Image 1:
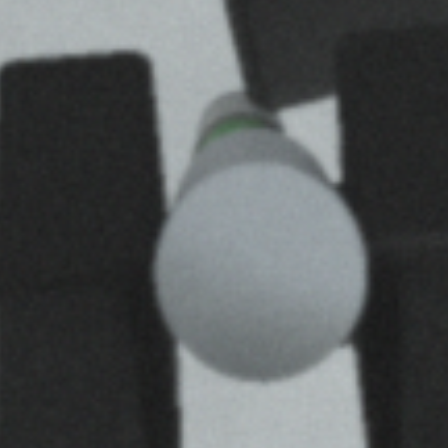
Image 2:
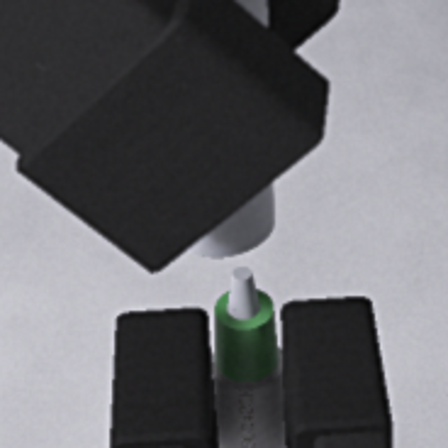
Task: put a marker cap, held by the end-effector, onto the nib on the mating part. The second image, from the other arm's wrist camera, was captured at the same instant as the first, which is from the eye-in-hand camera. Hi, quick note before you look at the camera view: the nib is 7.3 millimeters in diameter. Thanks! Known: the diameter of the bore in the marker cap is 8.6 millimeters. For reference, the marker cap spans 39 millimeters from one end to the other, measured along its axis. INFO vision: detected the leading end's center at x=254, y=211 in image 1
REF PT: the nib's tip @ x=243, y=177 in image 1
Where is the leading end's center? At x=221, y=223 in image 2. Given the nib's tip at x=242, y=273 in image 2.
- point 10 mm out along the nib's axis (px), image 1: x=244, y=188
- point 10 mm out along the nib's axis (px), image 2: x=238, y=199
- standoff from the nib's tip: 7 mm
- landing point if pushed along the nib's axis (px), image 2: x=224, y=276
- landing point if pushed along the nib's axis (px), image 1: x=254, y=202
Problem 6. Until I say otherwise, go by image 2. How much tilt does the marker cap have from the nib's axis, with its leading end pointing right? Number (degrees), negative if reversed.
0
